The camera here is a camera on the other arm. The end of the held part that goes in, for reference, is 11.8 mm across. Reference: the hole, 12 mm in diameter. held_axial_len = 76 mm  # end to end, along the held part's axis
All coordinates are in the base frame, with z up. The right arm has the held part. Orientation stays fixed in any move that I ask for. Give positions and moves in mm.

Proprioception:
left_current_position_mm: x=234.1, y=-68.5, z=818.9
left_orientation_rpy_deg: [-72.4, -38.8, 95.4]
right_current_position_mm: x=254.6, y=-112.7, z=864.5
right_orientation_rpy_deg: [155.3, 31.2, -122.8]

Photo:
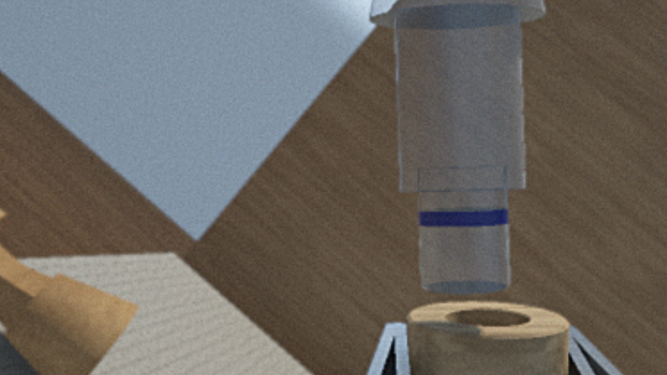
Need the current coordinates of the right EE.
x=254.6, y=-112.7, z=864.5
